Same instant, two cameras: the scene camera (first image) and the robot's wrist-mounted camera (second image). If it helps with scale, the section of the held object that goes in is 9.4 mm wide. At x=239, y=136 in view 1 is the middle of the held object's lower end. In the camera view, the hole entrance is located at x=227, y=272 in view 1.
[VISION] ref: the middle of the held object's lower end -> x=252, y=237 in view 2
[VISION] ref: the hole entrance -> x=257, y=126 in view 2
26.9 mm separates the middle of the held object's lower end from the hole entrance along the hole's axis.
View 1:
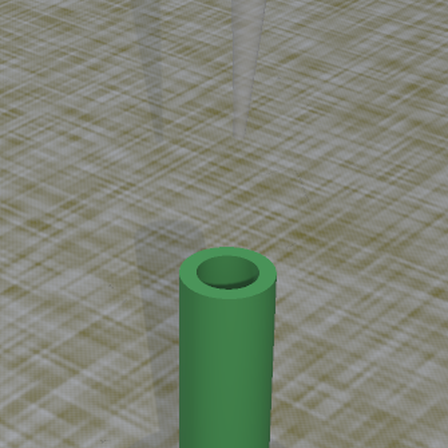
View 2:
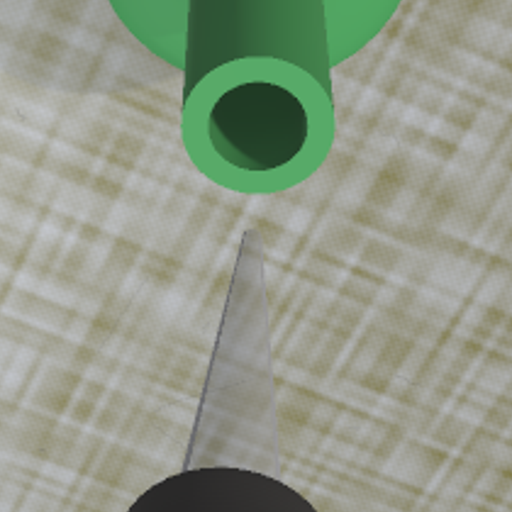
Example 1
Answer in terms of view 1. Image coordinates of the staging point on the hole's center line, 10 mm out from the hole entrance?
x=228, y=224
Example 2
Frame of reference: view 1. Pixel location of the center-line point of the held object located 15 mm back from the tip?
x=245, y=53
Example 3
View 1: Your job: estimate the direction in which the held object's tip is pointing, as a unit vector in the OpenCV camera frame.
[-0.04, 0.85, 0.53]
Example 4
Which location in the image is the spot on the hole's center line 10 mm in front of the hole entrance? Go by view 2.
x=258, y=168
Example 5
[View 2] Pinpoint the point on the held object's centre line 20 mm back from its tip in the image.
x=242, y=342
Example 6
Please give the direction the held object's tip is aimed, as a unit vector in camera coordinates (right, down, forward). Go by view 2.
[0.08, -0.46, 0.88]
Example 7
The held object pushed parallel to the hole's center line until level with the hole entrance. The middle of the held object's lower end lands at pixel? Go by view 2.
x=251, y=116
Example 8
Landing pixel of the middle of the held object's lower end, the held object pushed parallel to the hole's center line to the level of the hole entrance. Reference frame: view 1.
x=235, y=270
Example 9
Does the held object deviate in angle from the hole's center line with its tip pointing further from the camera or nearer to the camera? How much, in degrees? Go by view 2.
Further, 2.2°
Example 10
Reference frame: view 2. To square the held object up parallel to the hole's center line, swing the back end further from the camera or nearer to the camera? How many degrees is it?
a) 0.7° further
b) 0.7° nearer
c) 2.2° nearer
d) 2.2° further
d
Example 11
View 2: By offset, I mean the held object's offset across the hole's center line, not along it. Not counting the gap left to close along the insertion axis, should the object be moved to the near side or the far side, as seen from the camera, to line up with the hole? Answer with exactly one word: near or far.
far
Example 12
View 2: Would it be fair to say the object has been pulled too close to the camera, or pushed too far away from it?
pulled
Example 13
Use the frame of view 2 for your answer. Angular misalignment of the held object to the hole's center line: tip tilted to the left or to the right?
Right
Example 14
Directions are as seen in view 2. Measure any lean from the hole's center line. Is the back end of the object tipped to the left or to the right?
left
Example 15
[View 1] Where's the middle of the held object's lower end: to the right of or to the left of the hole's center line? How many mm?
Right, 1.4 mm
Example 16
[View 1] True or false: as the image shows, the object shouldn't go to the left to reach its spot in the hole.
False
